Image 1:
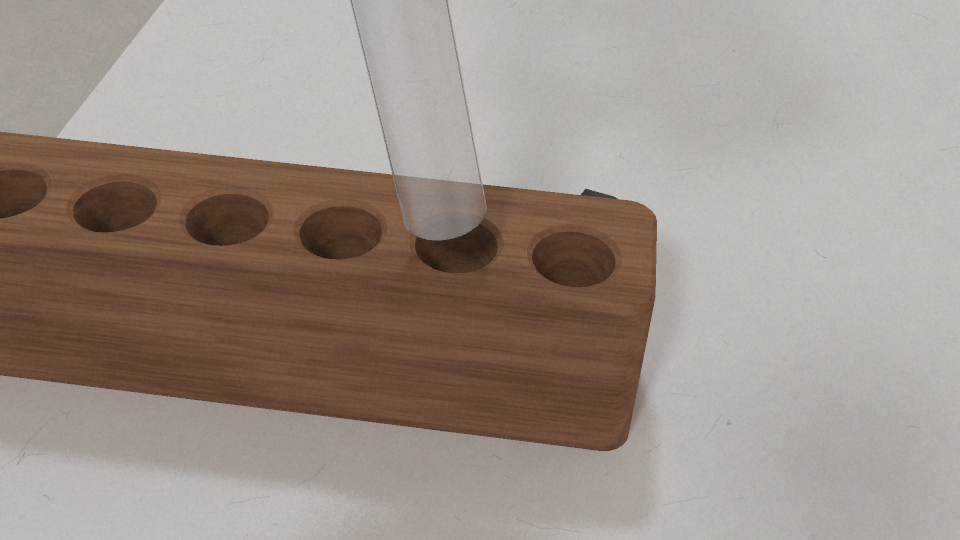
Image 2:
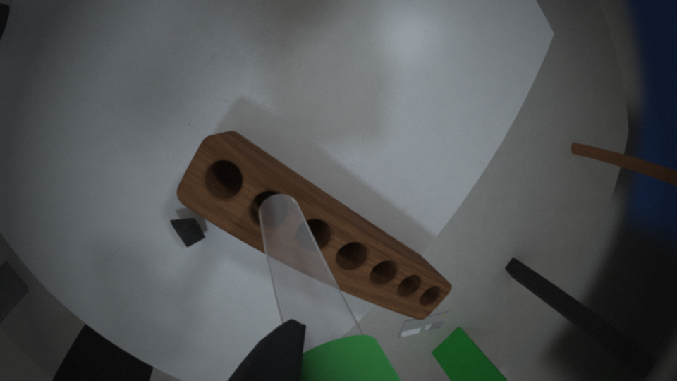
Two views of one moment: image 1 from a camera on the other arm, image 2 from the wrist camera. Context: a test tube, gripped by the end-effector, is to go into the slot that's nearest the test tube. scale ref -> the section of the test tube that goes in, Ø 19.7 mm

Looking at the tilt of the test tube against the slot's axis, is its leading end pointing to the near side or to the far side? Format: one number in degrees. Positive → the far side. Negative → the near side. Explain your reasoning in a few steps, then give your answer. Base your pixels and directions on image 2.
Leading end at (279, 211)
50 mm back along its center line: (305, 291)
If it were straight, that would be at (282, 274)
The difference has a component of 19.7 px to the far side
At about 2.59 px/mm, that's 19.7 / 2.59 = 7.6 mm
Its tail end leans asin(7.6 / 50) = 9° that way, so its leading end points to the near side
Final answer: -9
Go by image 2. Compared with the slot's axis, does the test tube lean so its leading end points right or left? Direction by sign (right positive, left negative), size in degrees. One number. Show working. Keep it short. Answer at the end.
Leading end at (279, 211)
50 mm back along its center line: (305, 291)
If it were straight, that would be at (282, 274)
The difference has a component of 23.6 px right
At about 3.33 px/mm, that's 23.6 / 3.33 = 7.1 mm
Its tail end leans asin(7.1 / 50) = 8° that way, so its leading end points left
Final answer: -8
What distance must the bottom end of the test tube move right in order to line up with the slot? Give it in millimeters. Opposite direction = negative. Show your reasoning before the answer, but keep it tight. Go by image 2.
Leading end at (279, 211), slot at (269, 210)
Gap along the axis ≈ 12.0 mm
Pushed straight in, it lands at (278, 203)
Its miss has a component of 8.8 px right
Scale that way ≈ 1.9 px/mm
Offset = 8.8 / 1.9 = 4.6 mm
Final answer: -4.6
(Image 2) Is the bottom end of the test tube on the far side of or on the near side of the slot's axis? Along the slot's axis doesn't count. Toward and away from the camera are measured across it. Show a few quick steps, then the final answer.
Image 2: leading end at (279, 211), slot at (269, 210)
Image 1: leading end at (446, 217), slot at (456, 241)
Let g be the gap along the axis, d the offset away from image 2's camera, and s the offset to the right in image 2
s ≈ 4.6 mm
In image 2 it looks 0.4 mm out along the axis: 0.36 g + 0.93 d - 0.05 s = 0.4
In image 1 it looks 5.5 mm out along the axis: 0.76 g + 0.6 d - 0.27 s = 5.5
Solving: g = 12.0 mm, d = -4.0 mm
Final answer: Near side
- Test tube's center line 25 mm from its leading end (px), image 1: (426, 125)
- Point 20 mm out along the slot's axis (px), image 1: (458, 176)
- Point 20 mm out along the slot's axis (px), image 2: (268, 226)
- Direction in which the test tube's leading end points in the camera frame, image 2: [-0.36, -0.41, 0.84]
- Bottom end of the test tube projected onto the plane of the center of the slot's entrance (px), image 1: (445, 255)
